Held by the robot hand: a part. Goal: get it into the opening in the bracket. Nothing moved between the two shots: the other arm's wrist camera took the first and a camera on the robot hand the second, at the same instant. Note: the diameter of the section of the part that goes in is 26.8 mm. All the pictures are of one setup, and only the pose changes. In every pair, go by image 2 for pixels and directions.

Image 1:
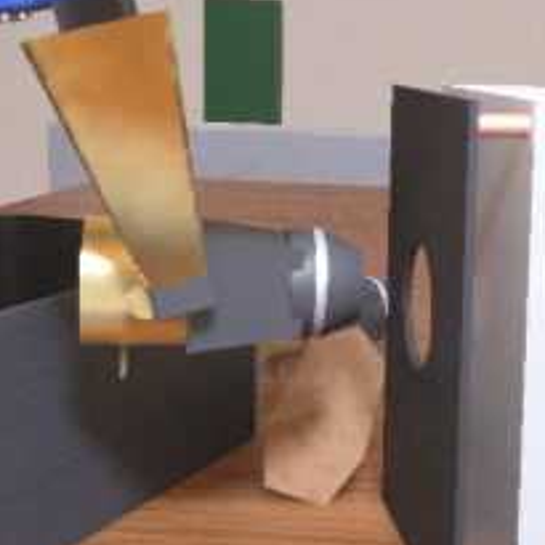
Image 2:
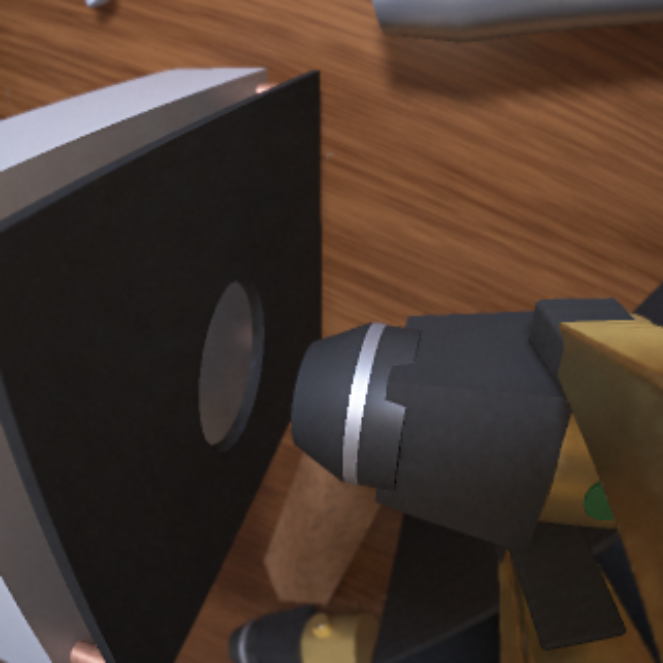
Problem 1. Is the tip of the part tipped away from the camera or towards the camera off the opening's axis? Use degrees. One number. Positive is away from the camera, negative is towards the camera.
+1

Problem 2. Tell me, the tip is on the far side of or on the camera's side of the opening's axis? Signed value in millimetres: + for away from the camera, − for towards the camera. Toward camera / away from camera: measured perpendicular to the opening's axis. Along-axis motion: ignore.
-4.8
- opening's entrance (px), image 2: x=235, y=365

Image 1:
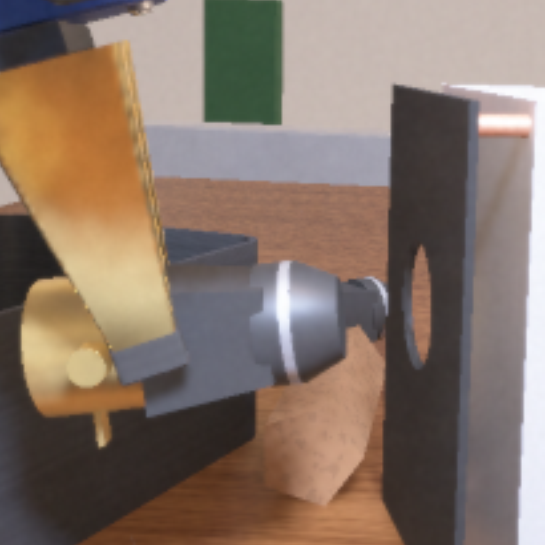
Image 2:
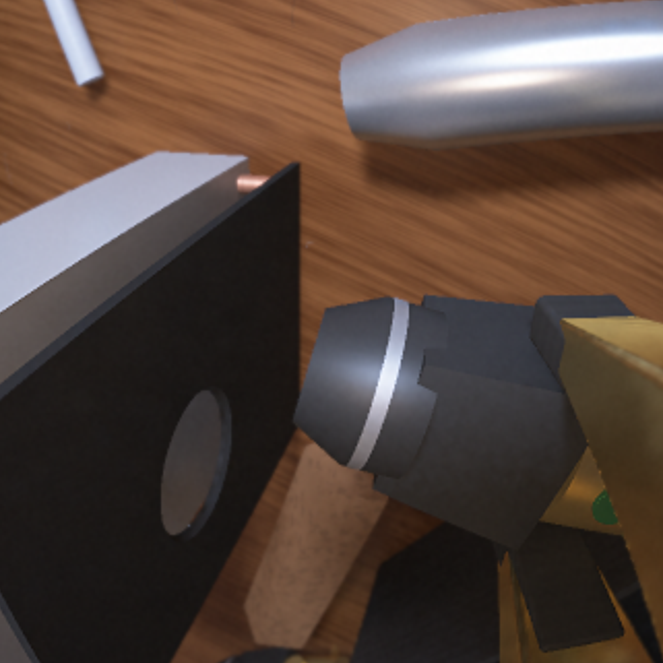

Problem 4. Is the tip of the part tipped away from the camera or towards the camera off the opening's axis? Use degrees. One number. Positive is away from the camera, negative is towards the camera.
-14

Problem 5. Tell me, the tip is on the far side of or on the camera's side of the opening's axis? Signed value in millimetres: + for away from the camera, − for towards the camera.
-24.4
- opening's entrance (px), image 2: x=199, y=465

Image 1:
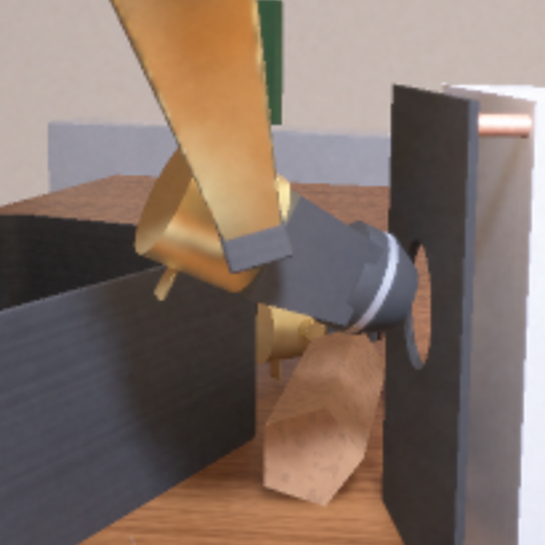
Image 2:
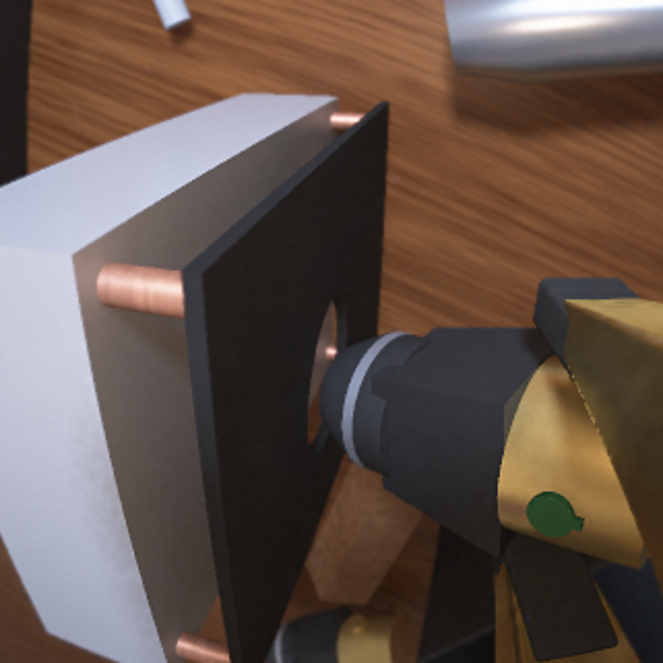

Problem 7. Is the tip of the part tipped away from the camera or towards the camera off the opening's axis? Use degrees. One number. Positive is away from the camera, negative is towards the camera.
+27
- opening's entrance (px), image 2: x=329, y=374
